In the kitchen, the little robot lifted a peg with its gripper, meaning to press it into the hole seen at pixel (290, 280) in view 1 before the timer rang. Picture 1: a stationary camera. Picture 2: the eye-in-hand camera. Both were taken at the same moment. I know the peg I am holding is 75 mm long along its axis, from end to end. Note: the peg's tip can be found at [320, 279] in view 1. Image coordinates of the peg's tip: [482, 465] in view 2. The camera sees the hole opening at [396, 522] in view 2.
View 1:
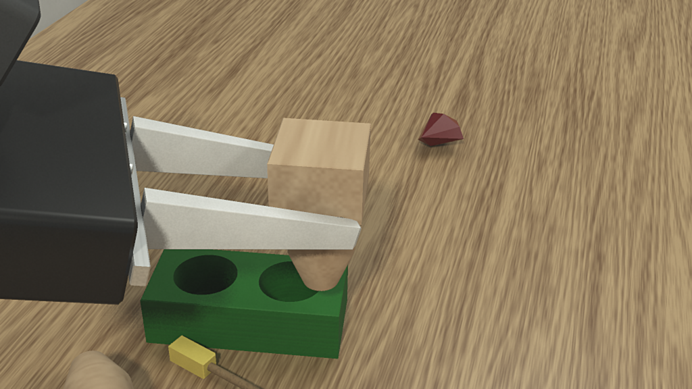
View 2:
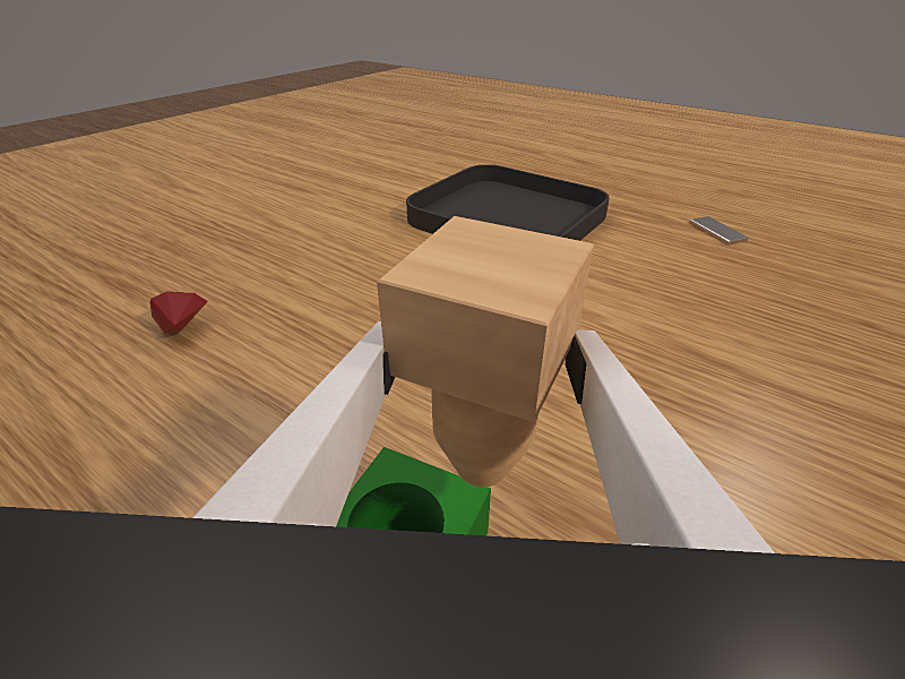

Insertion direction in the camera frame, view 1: [-0.02, 0.84, 0.55]
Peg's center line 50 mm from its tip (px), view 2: [488, 343]
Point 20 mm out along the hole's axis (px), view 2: [391, 485]
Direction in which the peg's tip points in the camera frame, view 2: [-0.01, 0.80, 0.60]
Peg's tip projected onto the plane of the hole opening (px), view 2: [480, 505]
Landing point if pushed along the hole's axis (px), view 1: [320, 313]
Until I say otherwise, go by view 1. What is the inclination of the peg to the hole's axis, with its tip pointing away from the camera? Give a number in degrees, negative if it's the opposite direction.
0
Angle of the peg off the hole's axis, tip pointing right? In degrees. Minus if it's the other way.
0
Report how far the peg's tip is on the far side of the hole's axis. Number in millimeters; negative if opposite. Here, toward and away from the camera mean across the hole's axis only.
-25.7
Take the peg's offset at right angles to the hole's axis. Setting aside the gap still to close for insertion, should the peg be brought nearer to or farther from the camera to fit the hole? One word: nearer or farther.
farther
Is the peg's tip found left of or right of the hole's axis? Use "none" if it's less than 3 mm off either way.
Right
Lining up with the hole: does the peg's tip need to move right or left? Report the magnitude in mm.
Left, 14.7 mm
